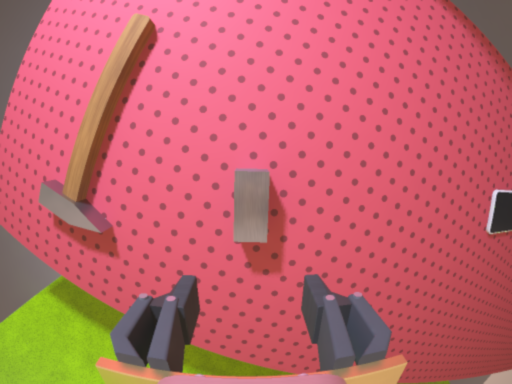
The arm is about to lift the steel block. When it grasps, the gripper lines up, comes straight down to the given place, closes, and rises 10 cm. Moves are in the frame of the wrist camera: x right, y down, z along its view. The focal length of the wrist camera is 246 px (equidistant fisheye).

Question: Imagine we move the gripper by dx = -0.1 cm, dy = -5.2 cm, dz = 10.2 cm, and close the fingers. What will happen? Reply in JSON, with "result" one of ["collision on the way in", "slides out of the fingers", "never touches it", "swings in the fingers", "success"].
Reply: {"result": "success"}

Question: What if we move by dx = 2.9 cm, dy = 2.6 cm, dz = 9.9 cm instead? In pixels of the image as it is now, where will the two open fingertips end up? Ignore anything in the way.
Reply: (250, 279) and (312, 277)

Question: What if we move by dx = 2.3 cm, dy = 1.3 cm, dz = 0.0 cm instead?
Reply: (236, 314) and (335, 309)

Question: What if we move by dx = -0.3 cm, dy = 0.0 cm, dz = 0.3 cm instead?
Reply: (194, 291) and (296, 291)

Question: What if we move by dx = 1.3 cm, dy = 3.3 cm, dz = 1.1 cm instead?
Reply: (223, 331) and (314, 328)

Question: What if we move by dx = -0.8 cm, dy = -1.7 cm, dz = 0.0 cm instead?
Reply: (184, 267) and (290, 267)

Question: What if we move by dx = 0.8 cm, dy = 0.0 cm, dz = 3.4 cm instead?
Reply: (219, 276) and (304, 274)

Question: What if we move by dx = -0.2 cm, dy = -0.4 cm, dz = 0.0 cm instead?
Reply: (194, 288) and (299, 288)

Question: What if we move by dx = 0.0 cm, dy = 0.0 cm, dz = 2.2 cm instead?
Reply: (205, 281) and (296, 280)
